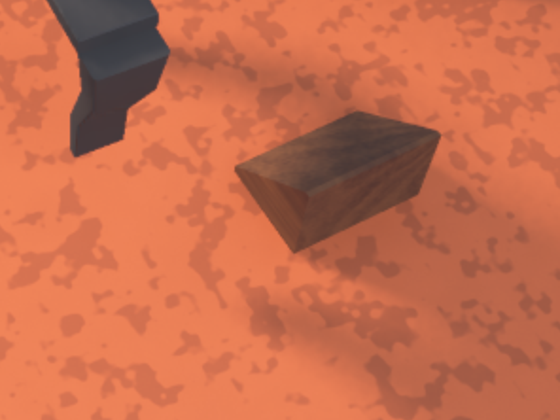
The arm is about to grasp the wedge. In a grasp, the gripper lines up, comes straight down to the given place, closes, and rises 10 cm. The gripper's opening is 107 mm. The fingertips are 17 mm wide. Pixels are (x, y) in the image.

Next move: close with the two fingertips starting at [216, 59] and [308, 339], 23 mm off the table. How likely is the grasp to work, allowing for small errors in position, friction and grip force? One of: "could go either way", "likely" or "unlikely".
unlikely
